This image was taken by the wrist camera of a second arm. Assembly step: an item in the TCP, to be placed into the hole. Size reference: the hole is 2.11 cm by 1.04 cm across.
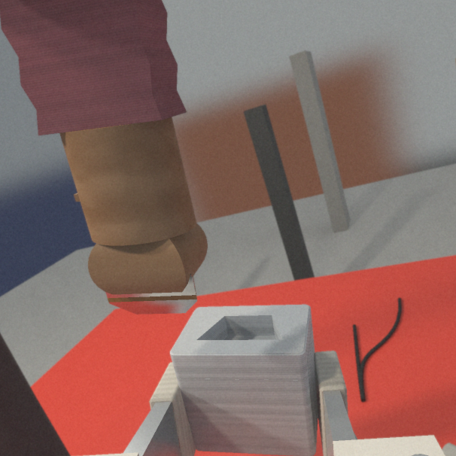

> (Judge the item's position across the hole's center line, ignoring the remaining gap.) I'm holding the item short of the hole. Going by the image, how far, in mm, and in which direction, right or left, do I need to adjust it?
15.8 mm, right

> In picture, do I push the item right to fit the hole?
Yes

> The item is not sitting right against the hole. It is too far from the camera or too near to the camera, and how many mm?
Too near to the camera, by 9.4 mm.

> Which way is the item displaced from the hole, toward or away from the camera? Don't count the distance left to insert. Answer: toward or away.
toward
